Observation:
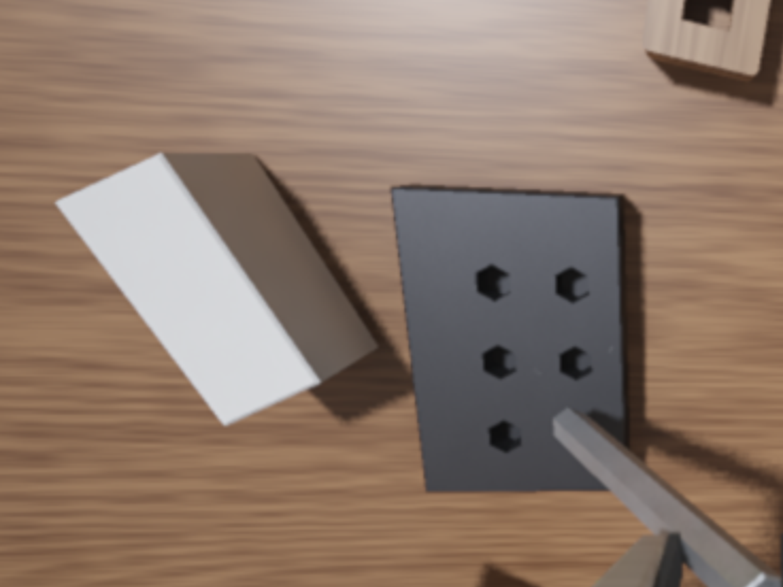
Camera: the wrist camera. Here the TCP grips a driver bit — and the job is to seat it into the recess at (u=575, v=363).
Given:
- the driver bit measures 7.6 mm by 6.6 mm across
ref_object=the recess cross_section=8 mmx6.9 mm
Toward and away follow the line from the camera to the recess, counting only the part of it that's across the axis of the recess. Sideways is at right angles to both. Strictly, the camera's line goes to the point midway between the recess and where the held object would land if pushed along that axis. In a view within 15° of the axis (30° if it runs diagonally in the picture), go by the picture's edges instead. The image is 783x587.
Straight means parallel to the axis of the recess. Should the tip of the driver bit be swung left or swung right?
It should be swung right.

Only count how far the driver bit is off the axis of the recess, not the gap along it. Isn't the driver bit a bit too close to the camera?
No

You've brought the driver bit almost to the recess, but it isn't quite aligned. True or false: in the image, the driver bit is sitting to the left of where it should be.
False
